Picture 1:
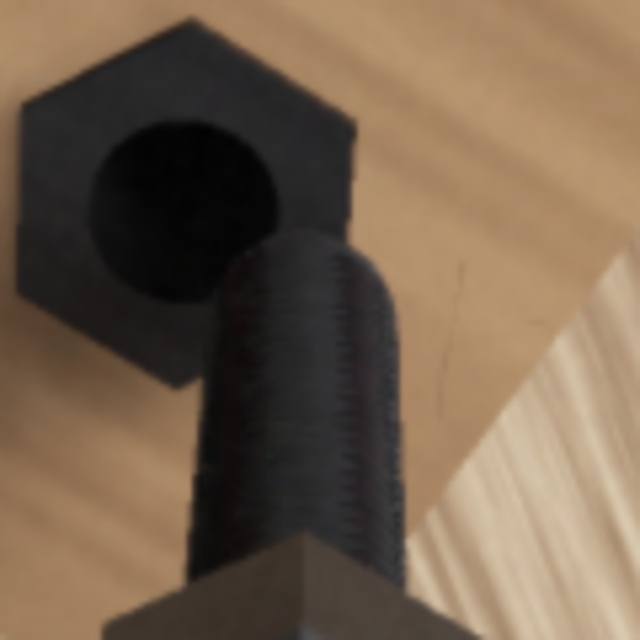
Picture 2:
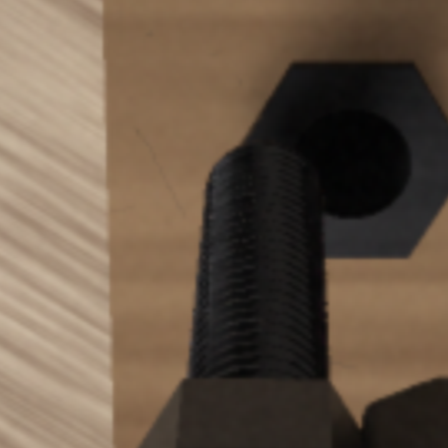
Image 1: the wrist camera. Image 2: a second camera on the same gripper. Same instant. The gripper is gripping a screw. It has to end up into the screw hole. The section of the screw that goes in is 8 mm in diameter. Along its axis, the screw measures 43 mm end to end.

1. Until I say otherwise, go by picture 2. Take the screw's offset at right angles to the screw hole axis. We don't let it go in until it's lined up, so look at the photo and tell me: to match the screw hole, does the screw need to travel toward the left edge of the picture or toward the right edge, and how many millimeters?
Toward the right edge, 6.0 mm
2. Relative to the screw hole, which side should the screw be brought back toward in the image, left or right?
Right
